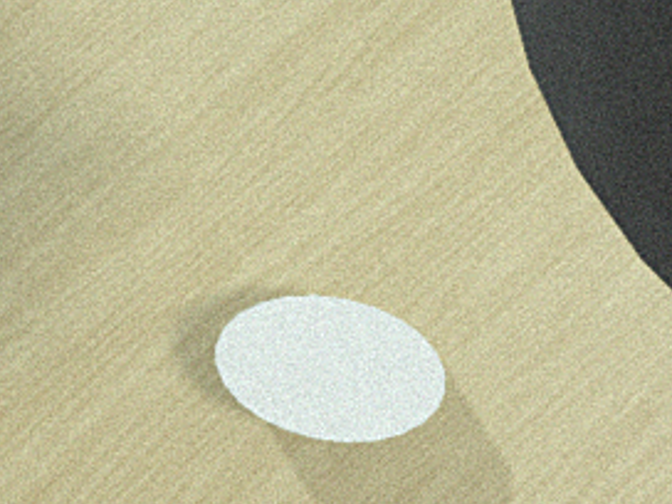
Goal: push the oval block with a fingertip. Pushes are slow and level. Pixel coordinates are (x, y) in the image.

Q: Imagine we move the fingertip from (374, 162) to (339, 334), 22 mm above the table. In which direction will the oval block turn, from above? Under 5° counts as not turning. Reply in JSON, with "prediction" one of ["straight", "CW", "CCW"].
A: {"prediction": "straight"}
